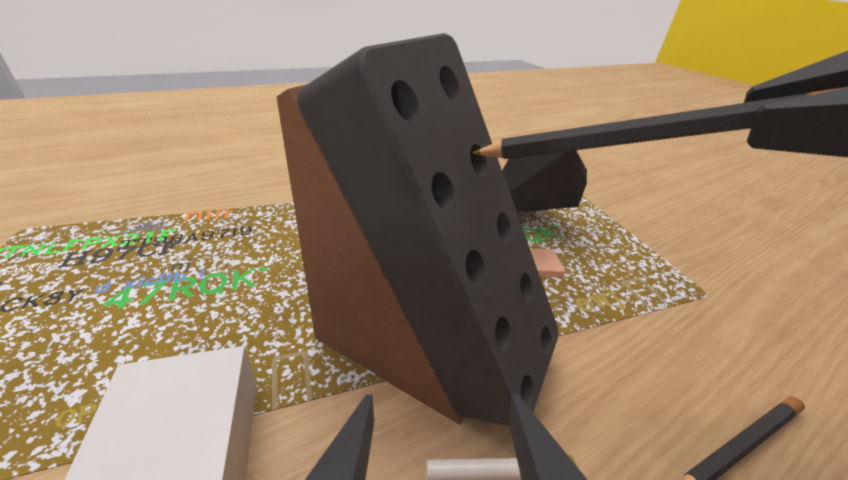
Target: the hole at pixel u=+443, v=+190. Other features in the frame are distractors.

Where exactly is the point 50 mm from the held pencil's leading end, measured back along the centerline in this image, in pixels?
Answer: [611, 134]
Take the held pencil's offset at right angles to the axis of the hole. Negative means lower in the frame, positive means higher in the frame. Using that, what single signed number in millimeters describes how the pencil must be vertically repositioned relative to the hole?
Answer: -10.9 mm
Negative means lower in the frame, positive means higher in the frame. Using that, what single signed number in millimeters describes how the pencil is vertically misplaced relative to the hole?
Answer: +10.9 mm
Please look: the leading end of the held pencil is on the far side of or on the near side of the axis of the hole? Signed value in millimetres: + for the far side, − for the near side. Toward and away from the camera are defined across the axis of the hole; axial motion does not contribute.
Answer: 14.5
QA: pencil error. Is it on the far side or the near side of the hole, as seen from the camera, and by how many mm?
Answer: Far side, 14.5 mm
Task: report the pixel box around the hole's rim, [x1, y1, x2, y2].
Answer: [431, 171, 454, 209]
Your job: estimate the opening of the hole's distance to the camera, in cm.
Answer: 14.4 cm
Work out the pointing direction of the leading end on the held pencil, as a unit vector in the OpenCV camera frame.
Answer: [-0.92, 0.05, 0.39]
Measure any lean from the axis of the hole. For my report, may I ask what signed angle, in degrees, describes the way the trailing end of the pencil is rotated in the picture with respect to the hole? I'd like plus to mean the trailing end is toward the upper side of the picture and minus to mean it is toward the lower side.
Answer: -9°
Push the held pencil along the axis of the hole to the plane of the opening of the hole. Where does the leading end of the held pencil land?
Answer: [454, 159]
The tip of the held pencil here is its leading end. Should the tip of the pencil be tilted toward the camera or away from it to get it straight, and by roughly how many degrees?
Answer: Away from the camera, 13°
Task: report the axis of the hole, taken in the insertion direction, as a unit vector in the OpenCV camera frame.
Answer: [-0.78, 0.13, 0.61]
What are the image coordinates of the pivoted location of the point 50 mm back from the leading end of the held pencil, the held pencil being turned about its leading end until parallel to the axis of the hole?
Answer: [607, 111]
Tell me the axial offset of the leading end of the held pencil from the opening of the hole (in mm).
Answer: 9.4 mm
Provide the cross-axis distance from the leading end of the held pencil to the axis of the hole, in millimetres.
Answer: 18.1 mm
